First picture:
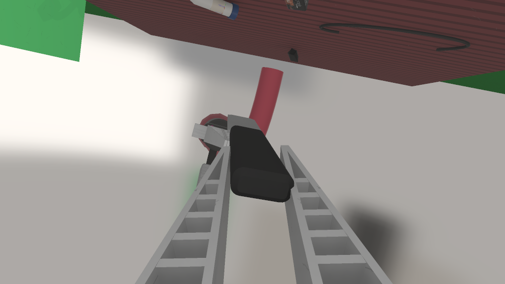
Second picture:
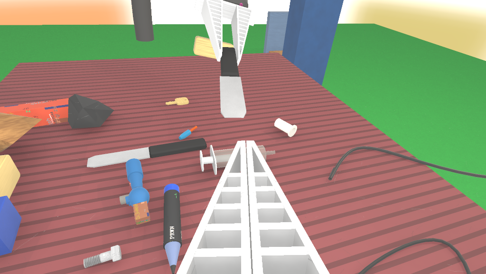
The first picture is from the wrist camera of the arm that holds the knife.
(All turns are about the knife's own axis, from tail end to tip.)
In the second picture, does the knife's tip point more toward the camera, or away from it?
Toward
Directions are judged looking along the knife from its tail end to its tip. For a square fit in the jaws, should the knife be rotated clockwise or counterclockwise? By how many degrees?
Counterclockwise, 13.3 degrees
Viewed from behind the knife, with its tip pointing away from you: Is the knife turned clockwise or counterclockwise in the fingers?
Clockwise
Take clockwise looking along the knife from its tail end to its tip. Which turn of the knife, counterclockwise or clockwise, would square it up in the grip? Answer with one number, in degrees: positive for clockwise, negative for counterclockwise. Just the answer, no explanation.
-13.3
